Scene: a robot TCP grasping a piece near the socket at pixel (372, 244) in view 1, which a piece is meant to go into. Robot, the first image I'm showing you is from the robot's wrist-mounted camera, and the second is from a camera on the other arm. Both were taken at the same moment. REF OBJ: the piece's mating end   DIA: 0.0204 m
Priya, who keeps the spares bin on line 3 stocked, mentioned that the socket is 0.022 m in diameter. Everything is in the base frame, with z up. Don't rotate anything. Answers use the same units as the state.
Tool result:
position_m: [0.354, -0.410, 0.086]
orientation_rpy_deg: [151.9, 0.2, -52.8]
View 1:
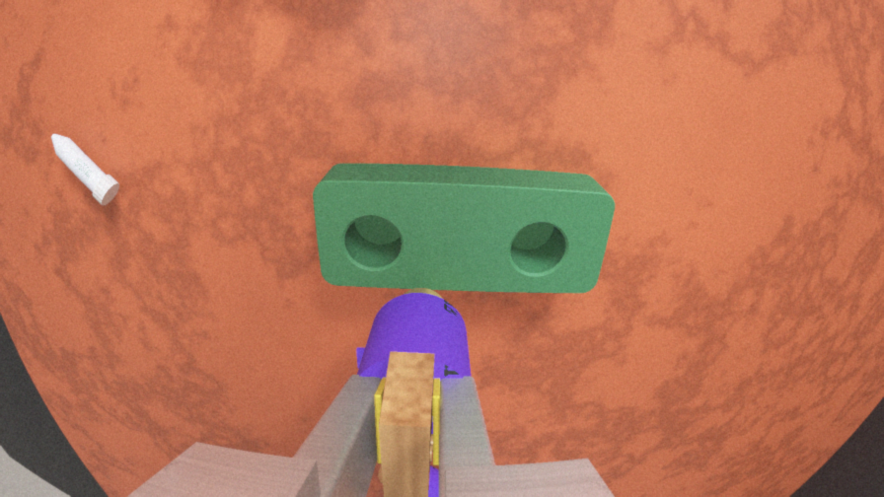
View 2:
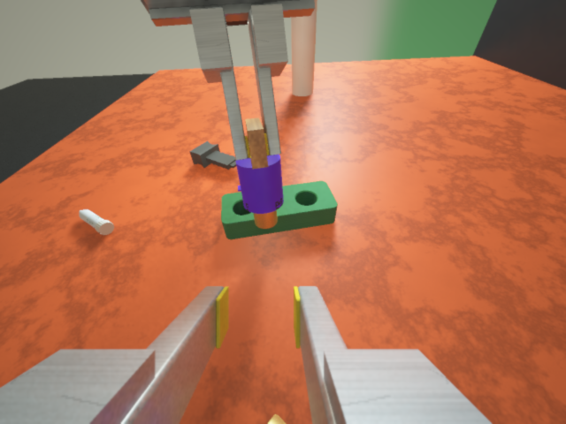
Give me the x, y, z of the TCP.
[0.354, -0.410, 0.086]

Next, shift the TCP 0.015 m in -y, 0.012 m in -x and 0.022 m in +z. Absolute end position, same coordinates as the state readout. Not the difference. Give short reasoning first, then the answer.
Now at [0.354, -0.410, 0.086]
Move by [-0.012, -0.015, 0.022]
x: 0.354 - 0.012 = 0.342
y: -0.410 - 0.015 = -0.425
z: 0.086 + 0.022 = 0.108
Answer: [0.342, -0.425, 0.108]
